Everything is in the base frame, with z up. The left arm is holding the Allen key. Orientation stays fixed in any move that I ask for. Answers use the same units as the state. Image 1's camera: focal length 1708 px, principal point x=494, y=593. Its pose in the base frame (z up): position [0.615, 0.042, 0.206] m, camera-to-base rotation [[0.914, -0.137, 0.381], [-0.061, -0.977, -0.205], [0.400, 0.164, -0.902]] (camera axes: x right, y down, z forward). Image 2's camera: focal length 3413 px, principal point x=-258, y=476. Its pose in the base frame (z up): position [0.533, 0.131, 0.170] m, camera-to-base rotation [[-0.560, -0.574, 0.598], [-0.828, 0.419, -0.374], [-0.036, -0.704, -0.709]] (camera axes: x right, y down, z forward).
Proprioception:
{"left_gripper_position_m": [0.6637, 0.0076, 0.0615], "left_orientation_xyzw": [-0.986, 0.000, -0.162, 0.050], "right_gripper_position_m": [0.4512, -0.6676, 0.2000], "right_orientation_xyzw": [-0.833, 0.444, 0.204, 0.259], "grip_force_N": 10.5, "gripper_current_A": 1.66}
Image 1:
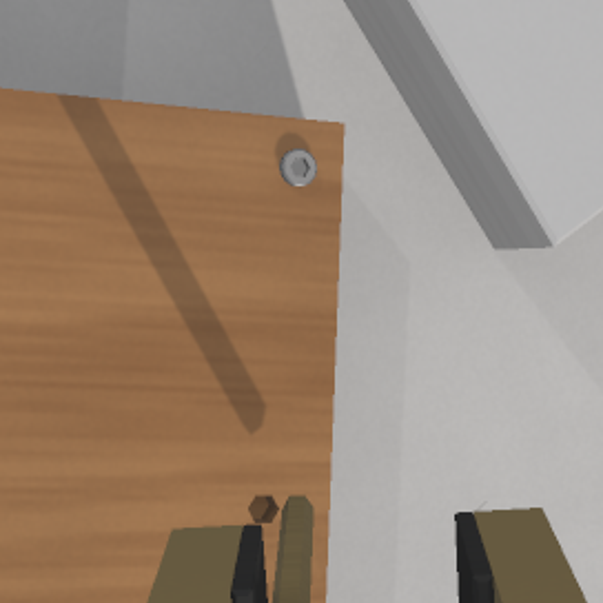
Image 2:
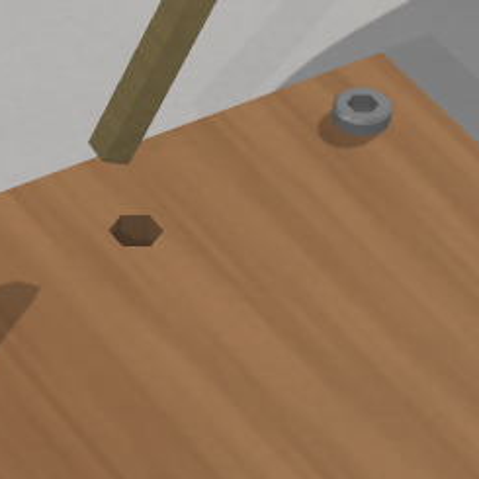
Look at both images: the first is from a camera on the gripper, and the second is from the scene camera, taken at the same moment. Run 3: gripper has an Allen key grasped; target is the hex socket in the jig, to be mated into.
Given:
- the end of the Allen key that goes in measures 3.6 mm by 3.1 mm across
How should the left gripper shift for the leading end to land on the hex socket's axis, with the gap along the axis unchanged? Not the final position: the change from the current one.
[-0.0023, -0.0006, 0.0000]
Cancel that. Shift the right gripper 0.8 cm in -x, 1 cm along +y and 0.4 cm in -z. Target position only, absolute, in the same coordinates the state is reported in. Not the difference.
[0.4432, -0.6576, 0.1960]
